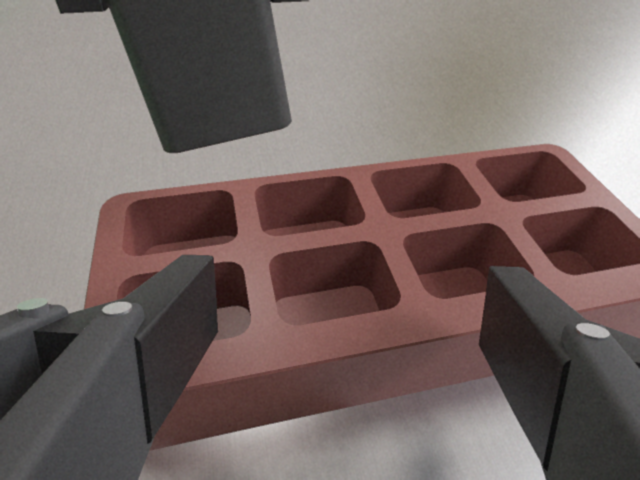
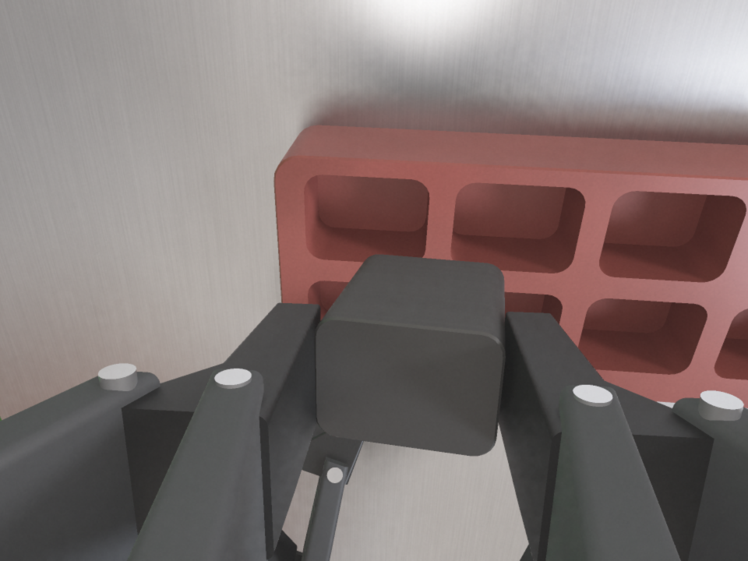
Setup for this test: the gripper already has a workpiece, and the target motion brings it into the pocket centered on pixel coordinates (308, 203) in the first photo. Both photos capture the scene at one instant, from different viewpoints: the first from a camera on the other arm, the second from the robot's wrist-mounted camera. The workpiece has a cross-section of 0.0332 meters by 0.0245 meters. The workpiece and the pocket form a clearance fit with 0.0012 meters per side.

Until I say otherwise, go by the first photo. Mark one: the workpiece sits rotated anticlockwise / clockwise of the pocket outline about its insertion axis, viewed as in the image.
anticlockwise
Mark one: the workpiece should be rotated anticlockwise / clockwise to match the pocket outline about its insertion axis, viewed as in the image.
clockwise
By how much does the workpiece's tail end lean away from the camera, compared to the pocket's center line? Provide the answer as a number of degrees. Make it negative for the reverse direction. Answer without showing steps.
9
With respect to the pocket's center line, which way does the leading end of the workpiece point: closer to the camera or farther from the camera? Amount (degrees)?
9° closer
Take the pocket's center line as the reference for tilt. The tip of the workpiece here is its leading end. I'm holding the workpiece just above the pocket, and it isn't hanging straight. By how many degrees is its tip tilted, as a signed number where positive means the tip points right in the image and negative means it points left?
8°
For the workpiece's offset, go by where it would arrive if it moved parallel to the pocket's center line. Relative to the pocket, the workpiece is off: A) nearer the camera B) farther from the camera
A
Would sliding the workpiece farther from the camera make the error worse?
No
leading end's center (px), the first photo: (226, 124)
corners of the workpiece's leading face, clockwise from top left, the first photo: (167, 121), (277, 97), (293, 126), (164, 156)
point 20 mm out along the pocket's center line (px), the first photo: (309, 155)
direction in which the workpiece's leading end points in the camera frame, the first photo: [0.13, 0.79, 0.60]
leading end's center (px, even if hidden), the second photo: (429, 307)
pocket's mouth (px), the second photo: (515, 229)
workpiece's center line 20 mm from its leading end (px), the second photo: (418, 343)
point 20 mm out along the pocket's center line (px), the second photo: (525, 263)
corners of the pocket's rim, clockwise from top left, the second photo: (457, 181), (589, 188), (570, 274), (448, 267)
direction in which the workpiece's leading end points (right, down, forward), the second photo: [0.20, -0.32, 0.92]
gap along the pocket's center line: 37 mm
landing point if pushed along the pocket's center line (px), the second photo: (429, 239)
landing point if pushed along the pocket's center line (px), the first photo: (240, 222)
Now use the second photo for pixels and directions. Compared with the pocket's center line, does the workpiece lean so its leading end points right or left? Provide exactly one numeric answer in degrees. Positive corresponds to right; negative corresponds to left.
5
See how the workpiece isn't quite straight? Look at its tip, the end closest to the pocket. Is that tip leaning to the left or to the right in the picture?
Right
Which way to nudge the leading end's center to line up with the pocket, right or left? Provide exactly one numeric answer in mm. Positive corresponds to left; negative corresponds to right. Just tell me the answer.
-25
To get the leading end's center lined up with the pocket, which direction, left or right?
right
